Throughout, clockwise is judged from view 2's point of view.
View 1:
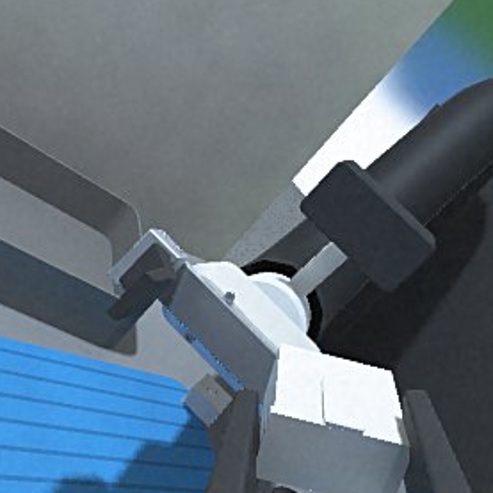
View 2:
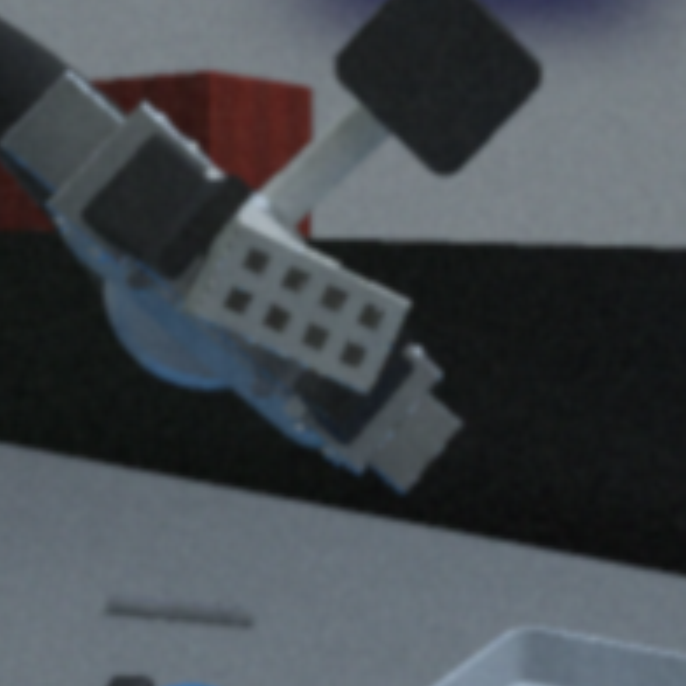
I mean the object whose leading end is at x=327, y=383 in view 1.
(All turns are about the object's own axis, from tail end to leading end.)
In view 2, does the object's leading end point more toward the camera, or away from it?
Toward
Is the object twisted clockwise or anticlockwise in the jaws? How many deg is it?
Anticlockwise, 16 deg
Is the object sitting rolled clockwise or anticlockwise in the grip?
Anticlockwise
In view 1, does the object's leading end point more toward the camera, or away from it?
Away
